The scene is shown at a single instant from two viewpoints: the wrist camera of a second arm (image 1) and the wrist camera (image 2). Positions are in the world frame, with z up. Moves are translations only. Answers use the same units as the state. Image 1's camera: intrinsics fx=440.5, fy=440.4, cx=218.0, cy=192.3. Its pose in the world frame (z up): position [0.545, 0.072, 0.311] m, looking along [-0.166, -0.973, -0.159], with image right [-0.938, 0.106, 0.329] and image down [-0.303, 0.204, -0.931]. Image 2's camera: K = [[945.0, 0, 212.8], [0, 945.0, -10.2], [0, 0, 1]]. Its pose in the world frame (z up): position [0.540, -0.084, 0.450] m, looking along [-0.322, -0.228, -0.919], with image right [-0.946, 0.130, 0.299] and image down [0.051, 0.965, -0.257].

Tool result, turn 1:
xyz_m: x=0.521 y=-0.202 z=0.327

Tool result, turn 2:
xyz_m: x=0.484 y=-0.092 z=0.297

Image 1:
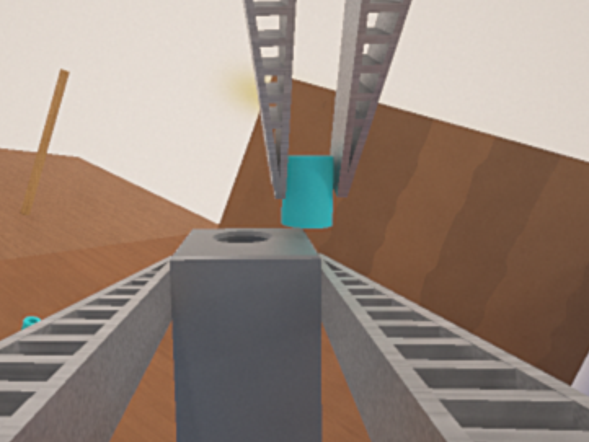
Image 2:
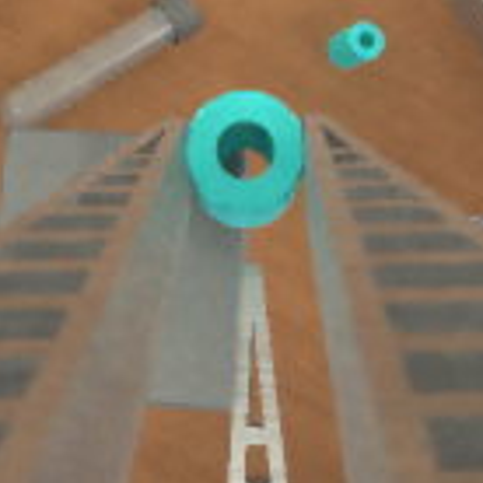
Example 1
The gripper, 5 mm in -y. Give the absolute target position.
x=0.484 y=-0.097 z=0.297
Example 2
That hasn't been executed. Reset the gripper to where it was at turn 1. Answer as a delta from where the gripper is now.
x=0.037 y=-0.110 z=0.030
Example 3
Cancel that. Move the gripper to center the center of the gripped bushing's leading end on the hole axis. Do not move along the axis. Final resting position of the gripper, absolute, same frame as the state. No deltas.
x=0.509 y=-0.086 z=0.289
